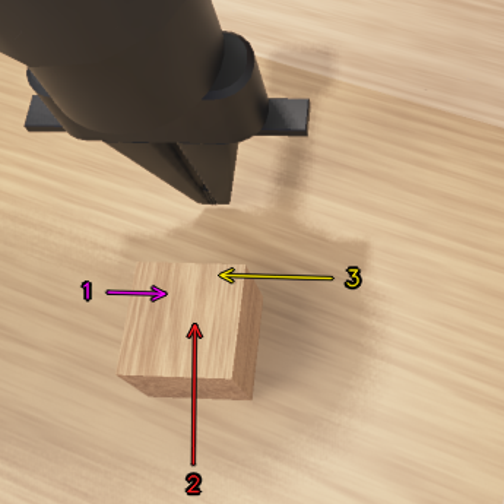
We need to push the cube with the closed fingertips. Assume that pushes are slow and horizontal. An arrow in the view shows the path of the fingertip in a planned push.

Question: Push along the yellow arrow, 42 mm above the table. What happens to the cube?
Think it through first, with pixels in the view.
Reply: The push goes from (331, 278) to (220, 275).
In the view, it goes mostly left.
The center of mass is at (195, 332). Projected to the push's height, it's at (186, 322).
The push's line passes above the center of mass.
Pushing left, above the center of mass, turns it counterclockwise.
Answer: It slides, and turns counterclockwise by about 25° (seen from above).
